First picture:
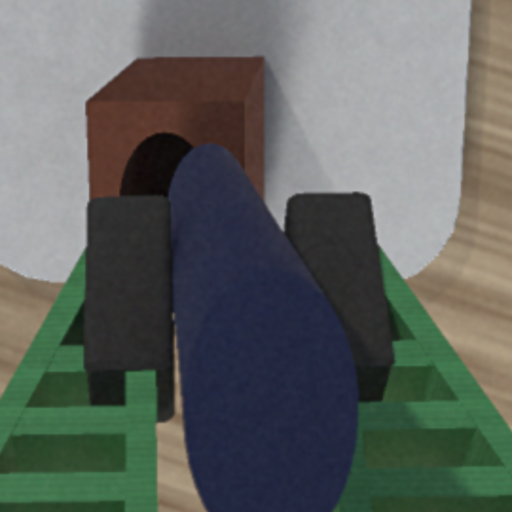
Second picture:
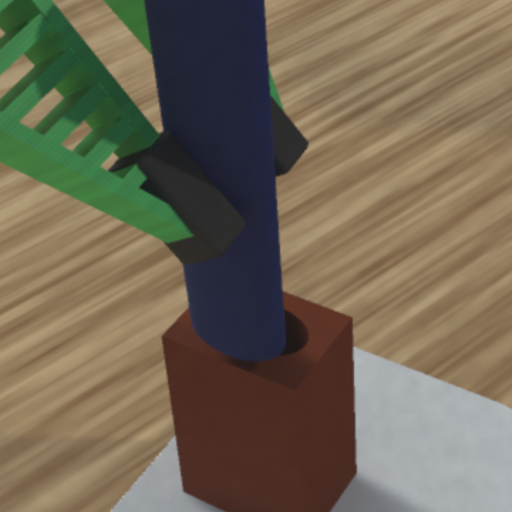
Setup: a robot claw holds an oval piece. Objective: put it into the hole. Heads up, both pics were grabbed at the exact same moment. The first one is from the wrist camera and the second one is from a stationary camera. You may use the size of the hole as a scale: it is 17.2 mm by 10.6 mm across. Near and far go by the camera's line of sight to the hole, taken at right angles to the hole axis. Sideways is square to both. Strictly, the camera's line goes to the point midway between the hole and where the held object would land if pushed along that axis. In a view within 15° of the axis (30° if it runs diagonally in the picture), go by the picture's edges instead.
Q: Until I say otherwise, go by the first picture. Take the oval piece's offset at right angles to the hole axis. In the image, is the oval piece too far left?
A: No
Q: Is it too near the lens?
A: Yes
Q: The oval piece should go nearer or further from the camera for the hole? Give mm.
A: Further, 2.3 mm.
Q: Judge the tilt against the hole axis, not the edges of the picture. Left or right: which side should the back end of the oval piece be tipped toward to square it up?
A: Left
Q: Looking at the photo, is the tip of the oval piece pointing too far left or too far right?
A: It's pointing too far left.
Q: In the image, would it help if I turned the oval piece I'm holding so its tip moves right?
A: Yes
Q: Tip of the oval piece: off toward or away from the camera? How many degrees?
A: Away, 9°
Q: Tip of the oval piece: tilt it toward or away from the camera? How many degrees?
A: Toward, 9°
